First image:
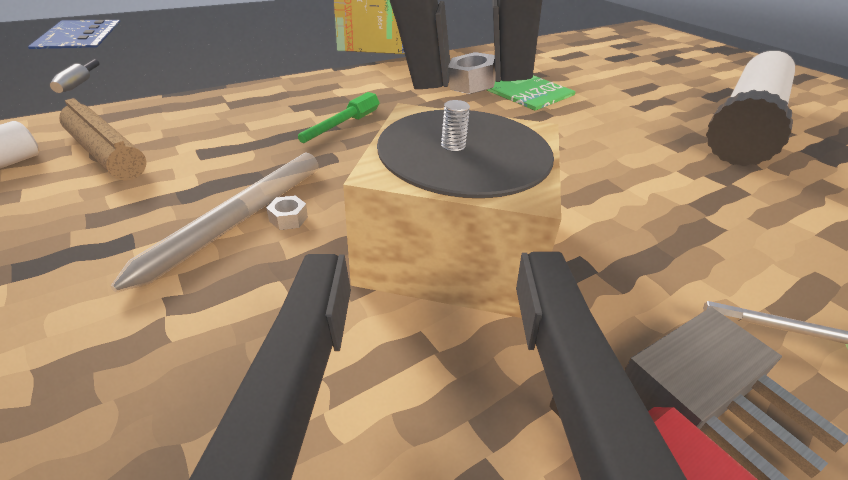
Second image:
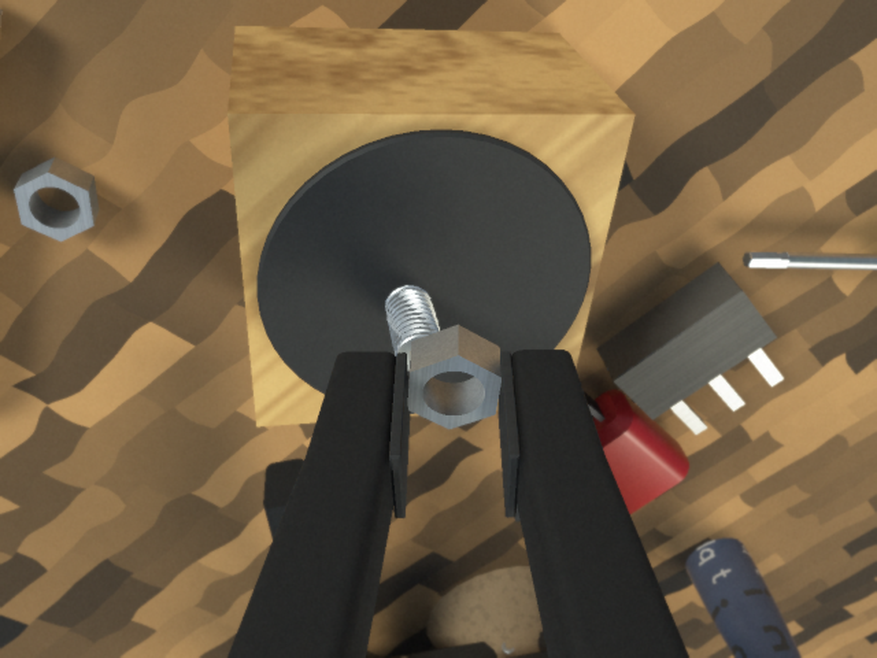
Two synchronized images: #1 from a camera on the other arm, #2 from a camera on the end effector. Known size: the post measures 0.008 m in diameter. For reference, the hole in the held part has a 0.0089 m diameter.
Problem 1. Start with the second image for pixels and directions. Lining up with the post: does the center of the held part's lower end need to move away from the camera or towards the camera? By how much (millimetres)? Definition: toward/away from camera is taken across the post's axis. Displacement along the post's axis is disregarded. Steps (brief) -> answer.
The second image: leading end at (453,361), post at (420,354)
The first image: leading end at (473,84), post at (457,104)
Let g be the gap along the axis, d the offset away from the second image's camera, and s the offset to the right in the second image
s ≈ 4.5 mm
In the second image it looks 2.1 mm out along the axis: 0.65 g + 0.76 d - 0.02 s = 2.1
In the first image it looks 6.2 mm out along the axis: 0.92 g - 0.38 d + 0.06 s = 6.2
Solving: g = 5.6 mm, d = -1.9 mm
=> 1.9 mm away

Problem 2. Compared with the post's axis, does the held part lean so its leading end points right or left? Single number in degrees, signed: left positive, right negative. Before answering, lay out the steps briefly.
Leading end at (453,361)
10 mm back along its center line: (453,410)
If it were straight, that would be at (467,407)
The difference has a component of 13.3 px left
At about 7.24 px/mm, that's 13.3 / 7.24 = 1.8 mm
Its tail end leans asin(1.8 / 10) = 10° that way, so its leading end points right
=> -10
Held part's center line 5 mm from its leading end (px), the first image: (472,67)
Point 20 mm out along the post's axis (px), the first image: (463,34)
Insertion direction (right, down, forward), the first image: [-0.05, 0.78, 0.63]
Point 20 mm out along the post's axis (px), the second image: (443,448)
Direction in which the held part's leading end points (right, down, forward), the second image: [0.01, -0.65, 0.76]
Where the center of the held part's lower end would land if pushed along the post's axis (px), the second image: (446,337)
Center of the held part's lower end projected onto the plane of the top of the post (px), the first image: (471,102)

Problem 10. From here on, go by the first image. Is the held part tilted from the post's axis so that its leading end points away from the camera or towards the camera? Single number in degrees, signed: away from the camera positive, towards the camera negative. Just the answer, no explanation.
2
